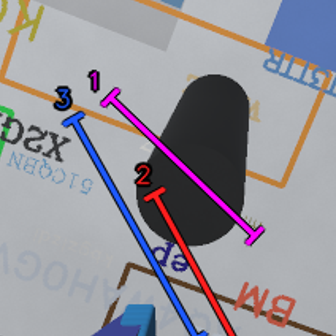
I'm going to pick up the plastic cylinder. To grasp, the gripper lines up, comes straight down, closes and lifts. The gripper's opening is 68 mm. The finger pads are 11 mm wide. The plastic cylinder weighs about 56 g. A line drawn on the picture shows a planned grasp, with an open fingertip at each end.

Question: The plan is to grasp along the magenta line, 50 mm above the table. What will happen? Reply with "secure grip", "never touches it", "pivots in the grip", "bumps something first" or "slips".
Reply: secure grip
